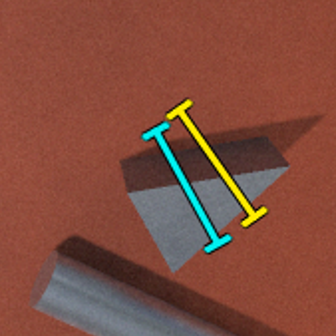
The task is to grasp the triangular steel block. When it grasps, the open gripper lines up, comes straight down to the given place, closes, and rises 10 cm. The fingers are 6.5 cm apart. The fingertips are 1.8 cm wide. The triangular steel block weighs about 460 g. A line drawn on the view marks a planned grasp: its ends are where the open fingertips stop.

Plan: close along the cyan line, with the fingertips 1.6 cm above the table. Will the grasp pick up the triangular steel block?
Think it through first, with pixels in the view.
Open fingertips: (155, 131) and (217, 243)
Way in: clear.
The fingers overlap it by 2.3 cm from their tips.
Width at the pads: 3.5 cm
Once gripped, the pads press on it about 20° from head-on.
Weight: about 460 g
Center of mass: (188, 194), 0.1 cm horizontally from the middle of where it's gripped
The pads can hold that.
Answer: Yes.
